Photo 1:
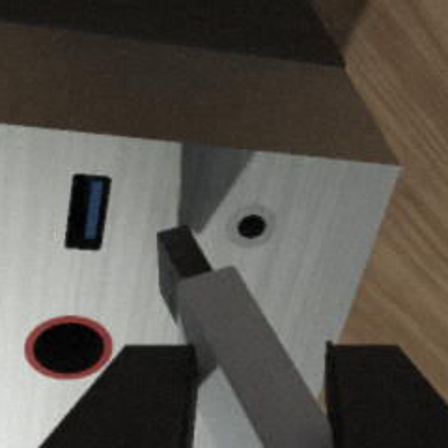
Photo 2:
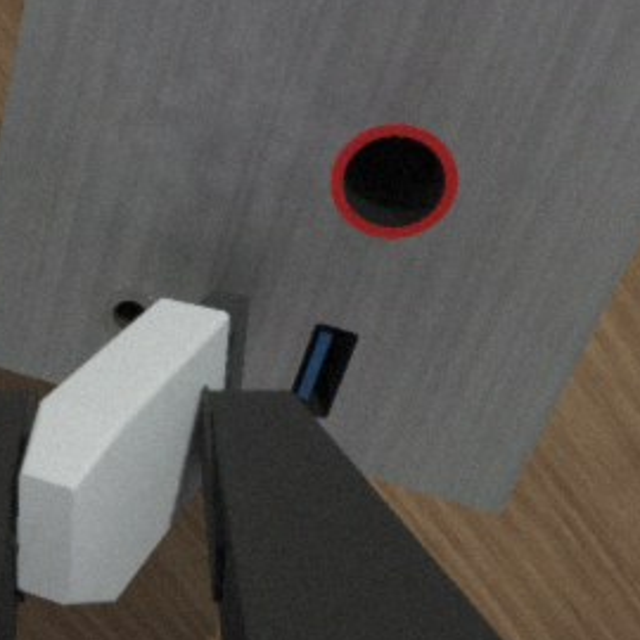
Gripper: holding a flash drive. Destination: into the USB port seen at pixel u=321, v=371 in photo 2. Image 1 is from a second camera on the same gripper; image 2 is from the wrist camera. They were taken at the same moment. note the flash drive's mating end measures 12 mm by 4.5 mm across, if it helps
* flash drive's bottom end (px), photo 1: (172, 258)
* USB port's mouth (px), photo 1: (87, 213)
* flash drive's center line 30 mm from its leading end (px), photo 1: (262, 423)
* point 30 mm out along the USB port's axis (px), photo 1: (92, 365)
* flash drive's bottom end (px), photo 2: (227, 340)
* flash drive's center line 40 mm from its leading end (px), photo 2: (67, 515)
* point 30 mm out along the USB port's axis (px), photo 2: (316, 542)
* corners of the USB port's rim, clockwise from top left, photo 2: (316, 321), (360, 334), (326, 420), (284, 407)
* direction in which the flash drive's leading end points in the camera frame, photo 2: [0.42, -0.29, 0.86]
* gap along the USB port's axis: 5 mm
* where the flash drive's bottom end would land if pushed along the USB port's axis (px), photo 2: (231, 320)
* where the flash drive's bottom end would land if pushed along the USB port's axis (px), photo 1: (169, 239)
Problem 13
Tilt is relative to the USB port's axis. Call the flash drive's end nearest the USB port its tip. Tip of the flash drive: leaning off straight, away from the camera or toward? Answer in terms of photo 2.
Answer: Away
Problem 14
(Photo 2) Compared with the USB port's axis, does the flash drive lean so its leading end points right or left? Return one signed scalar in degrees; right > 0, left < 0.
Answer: 14.8
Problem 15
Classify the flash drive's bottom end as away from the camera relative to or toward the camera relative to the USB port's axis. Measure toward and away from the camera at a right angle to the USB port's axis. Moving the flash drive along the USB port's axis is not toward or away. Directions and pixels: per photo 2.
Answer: toward
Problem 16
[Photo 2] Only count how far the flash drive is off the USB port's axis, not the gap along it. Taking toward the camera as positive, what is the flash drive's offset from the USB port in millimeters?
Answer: 6 mm
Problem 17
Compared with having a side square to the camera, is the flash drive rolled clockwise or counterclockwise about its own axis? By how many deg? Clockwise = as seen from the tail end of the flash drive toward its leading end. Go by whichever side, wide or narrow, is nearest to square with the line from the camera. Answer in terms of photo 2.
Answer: counterclockwise, 33.6 degrees
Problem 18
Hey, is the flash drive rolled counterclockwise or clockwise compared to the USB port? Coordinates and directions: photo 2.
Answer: counterclockwise
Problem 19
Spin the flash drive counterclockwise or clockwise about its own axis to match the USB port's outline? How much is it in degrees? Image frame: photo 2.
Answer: clockwise, 12.5 degrees
